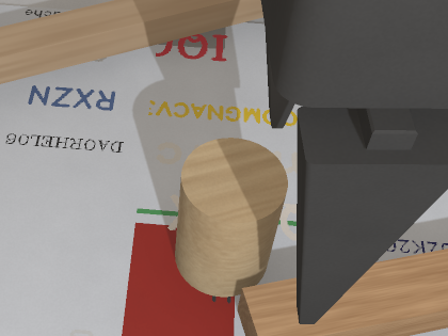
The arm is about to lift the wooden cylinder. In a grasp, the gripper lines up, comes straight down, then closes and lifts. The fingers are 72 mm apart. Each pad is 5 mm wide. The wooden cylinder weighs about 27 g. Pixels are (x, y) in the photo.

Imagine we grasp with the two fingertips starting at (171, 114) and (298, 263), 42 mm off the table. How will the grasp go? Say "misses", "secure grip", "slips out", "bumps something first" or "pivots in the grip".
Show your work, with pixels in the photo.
Way in: clear.
The fingers overlap it by 6 mm from their tips.
Width at the pads: 34 mm
Once gripped, the pads press on it head-on.
Weight: about 27 g
Center of mass: (227, 219), 1 mm horizontally from the middle of where it's gripped
The pads can hold that.
Answer: secure grip
